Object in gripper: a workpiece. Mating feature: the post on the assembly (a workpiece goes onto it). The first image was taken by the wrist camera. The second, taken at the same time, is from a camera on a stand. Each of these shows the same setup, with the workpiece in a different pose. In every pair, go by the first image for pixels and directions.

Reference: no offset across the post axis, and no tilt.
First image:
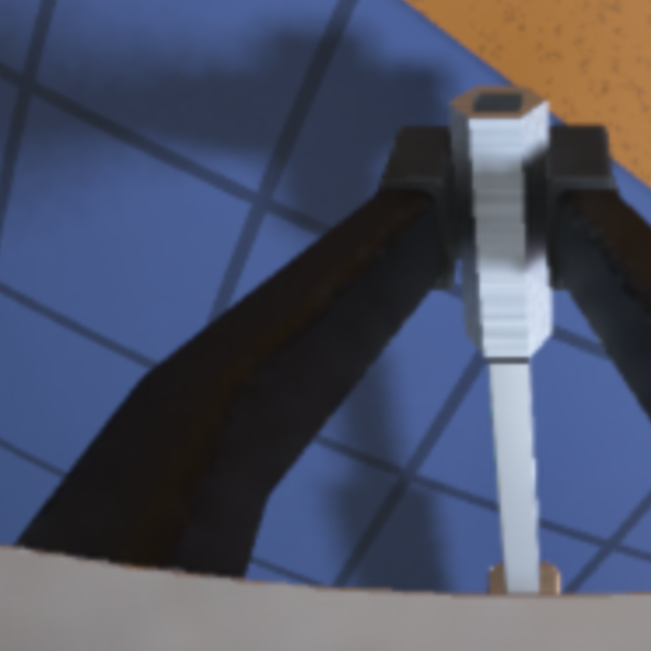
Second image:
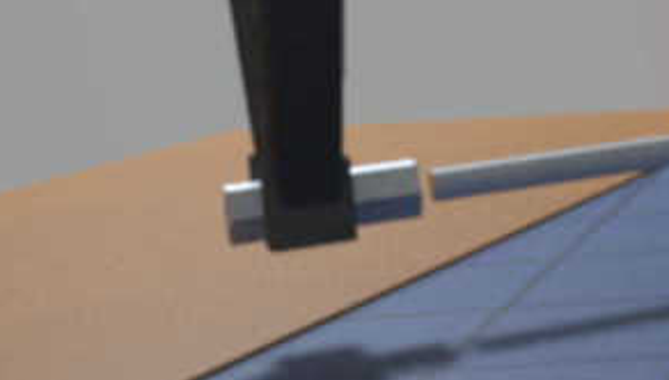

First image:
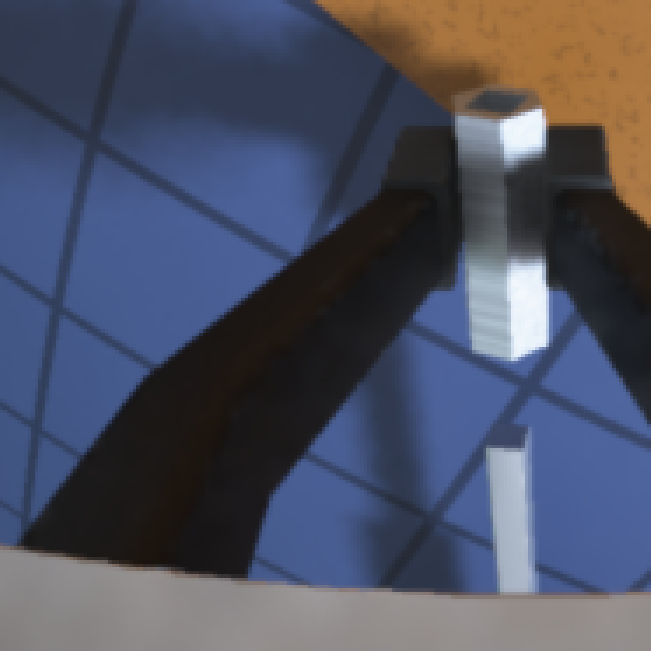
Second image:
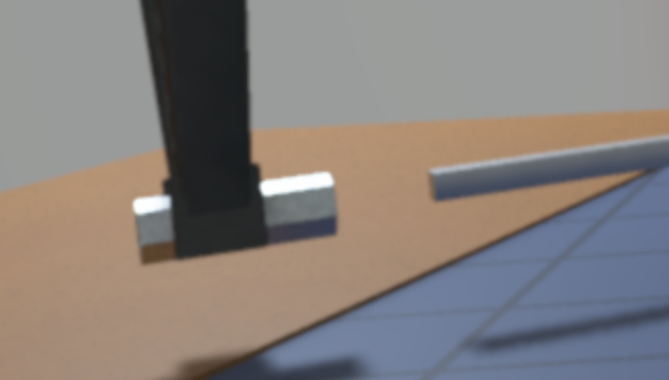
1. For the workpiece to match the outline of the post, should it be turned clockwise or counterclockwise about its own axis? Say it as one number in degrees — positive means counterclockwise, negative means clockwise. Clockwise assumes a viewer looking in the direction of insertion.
13
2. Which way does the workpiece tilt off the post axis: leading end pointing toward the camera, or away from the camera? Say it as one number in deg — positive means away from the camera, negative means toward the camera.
0

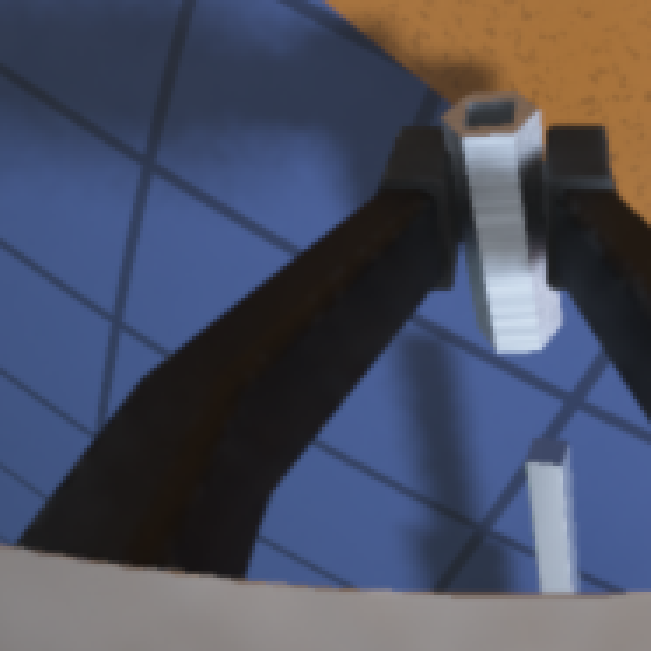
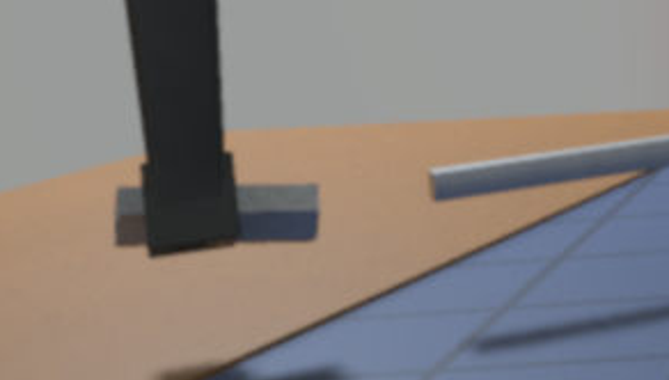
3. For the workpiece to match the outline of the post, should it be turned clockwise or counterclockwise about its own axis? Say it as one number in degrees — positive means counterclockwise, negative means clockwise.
-13
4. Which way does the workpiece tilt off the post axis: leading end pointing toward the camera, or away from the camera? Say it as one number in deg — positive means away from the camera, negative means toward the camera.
7

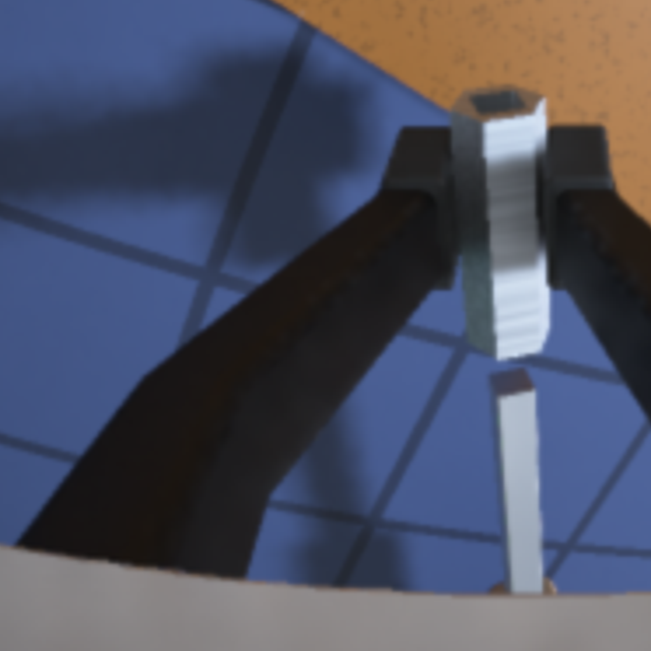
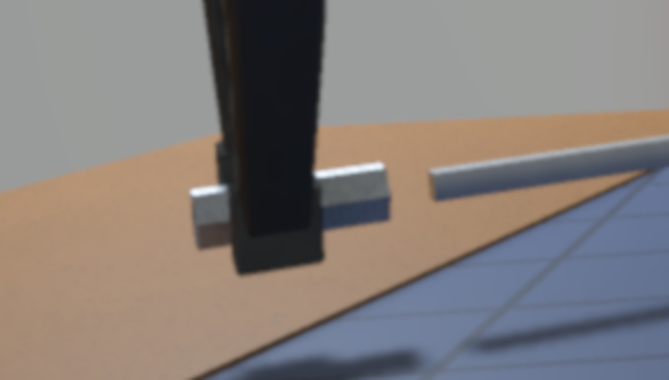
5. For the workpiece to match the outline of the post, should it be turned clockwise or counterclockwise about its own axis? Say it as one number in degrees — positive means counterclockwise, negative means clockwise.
0
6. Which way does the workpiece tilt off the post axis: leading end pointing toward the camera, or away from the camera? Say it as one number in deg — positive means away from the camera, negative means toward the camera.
0

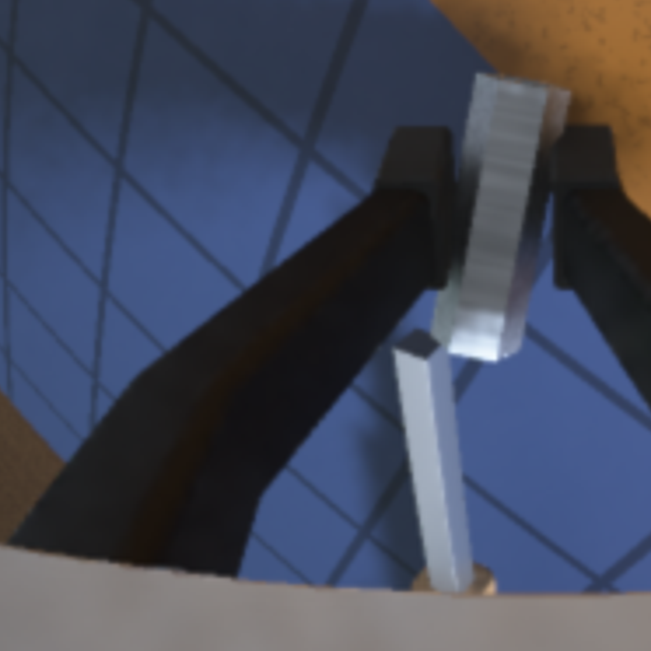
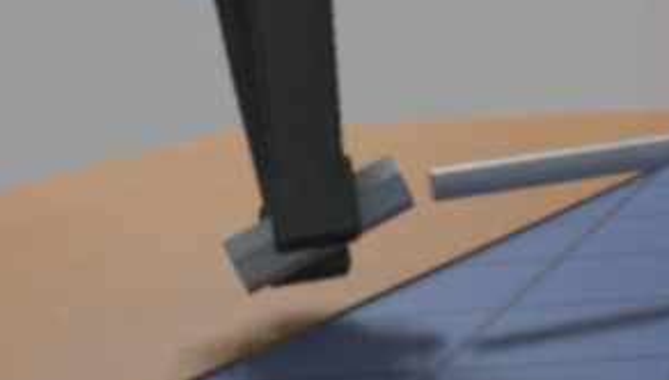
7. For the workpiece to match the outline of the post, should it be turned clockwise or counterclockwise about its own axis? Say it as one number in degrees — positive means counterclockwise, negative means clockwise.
-28
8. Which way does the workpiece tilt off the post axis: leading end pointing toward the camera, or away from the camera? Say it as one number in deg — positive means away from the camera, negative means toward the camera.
-16
